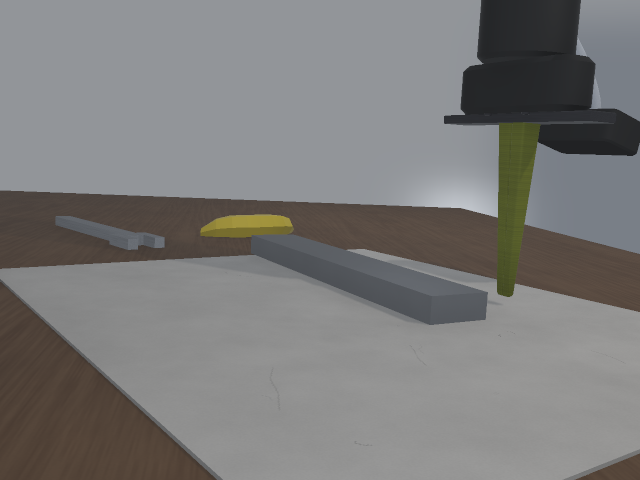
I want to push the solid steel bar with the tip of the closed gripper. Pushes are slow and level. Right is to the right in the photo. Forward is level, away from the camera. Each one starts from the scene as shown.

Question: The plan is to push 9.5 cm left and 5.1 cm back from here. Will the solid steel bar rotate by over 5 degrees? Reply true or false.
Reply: true

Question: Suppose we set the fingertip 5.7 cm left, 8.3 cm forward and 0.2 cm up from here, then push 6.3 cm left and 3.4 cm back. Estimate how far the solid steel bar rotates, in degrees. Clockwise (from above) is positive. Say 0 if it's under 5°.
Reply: 11

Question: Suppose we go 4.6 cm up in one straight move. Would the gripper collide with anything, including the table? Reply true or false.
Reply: false

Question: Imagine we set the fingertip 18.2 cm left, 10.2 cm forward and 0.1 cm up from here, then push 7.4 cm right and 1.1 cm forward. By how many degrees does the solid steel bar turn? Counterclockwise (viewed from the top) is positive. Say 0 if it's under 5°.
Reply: -18

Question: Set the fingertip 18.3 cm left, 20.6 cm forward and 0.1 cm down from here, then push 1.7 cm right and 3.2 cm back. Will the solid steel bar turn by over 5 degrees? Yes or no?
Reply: No

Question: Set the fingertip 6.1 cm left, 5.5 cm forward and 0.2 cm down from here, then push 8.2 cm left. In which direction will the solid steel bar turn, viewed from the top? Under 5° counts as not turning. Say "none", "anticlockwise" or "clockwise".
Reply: clockwise

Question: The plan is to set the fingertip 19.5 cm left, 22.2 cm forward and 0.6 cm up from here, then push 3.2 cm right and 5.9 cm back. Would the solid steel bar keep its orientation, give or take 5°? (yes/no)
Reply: yes

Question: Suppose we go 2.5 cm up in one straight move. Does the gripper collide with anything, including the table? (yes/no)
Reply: no

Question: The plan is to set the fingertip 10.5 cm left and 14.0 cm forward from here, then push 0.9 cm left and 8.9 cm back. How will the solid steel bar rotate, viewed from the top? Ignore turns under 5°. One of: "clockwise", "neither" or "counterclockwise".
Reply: counterclockwise

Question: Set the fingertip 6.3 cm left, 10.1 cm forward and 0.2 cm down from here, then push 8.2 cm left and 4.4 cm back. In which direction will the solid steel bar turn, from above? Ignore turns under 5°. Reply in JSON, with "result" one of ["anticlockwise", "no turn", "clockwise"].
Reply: {"result": "anticlockwise"}

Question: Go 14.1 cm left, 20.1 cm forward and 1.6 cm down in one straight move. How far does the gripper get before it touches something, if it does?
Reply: About 10.2 cm

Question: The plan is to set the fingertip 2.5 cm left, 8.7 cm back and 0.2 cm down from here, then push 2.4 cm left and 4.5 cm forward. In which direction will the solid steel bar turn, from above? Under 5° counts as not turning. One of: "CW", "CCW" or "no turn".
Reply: no turn

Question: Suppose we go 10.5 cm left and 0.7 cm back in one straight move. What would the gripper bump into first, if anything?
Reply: The solid steel bar

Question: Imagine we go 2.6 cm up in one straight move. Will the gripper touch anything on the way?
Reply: No.

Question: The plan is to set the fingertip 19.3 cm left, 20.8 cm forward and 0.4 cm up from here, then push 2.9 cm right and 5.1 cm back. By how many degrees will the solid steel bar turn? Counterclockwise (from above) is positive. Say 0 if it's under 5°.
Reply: 0

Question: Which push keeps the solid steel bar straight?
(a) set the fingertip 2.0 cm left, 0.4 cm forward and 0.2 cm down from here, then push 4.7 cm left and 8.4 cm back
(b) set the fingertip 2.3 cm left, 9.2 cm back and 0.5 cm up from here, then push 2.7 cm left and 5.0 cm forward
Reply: (b)
